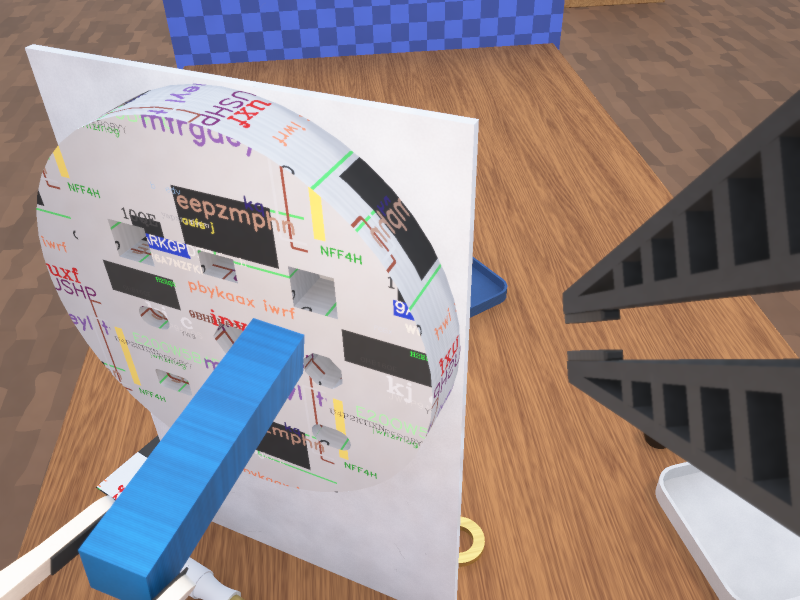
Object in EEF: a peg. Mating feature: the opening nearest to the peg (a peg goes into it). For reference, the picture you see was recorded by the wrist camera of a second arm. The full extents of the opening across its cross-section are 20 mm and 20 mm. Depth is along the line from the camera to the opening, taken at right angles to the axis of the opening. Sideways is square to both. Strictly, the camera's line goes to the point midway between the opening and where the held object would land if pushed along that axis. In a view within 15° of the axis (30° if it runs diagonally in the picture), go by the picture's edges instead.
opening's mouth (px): (313, 293)
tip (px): (278, 346)
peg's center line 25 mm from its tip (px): (245, 394)
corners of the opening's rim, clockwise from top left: (287, 266), (333, 278), (338, 319), (293, 306)
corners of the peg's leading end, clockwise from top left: (253, 317), (304, 334), (303, 373), (254, 356)
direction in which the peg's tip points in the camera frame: [0.32, -0.60, 0.73]
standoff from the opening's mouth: 29 mm
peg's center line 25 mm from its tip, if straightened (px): (238, 392)
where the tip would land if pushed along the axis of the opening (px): (319, 299)
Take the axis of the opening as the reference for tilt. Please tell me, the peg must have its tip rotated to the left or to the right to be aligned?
To the right.
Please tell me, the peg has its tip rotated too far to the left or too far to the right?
Too far to the left.
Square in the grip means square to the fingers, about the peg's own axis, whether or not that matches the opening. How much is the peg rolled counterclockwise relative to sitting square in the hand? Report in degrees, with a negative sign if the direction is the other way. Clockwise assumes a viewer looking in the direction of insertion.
+19
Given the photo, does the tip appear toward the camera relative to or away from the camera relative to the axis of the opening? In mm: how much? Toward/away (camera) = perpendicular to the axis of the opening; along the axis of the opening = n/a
0 mm
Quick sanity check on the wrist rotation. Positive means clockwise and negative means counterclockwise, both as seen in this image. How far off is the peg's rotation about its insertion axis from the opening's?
8°
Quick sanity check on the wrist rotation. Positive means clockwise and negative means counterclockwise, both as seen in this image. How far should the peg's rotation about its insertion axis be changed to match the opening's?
-8°
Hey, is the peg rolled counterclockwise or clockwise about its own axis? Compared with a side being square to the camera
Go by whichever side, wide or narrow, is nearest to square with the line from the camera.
counterclockwise
